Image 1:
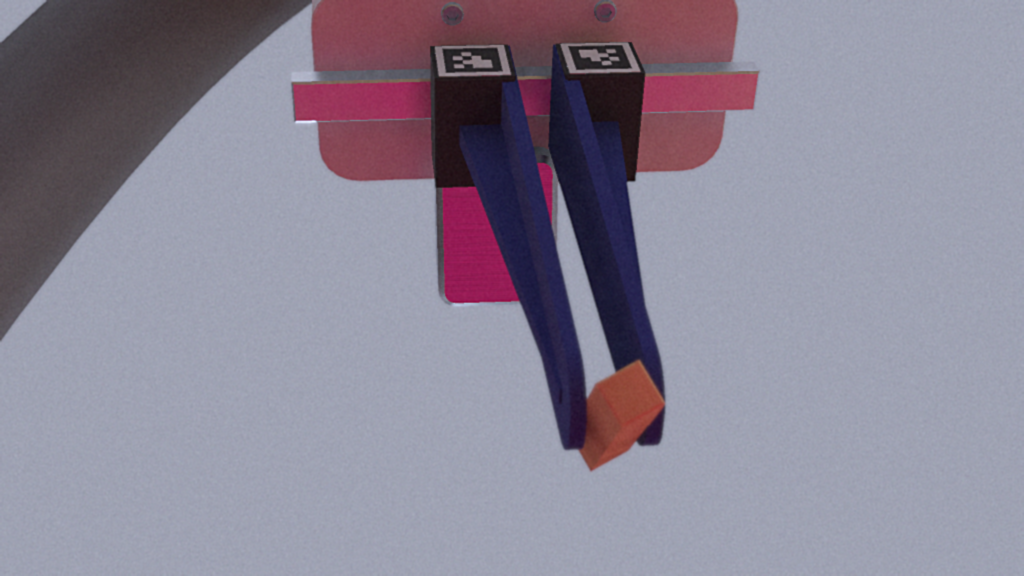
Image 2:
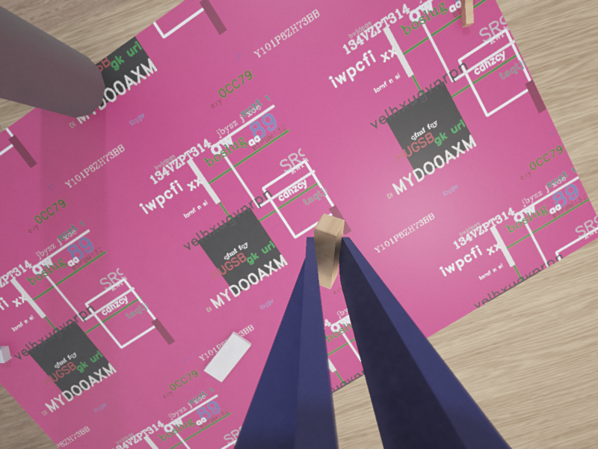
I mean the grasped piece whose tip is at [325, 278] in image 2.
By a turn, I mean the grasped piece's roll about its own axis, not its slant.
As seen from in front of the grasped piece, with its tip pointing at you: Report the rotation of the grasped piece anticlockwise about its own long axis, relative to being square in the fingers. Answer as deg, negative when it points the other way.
25

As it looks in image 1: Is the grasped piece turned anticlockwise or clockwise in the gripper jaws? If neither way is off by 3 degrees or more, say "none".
Anticlockwise
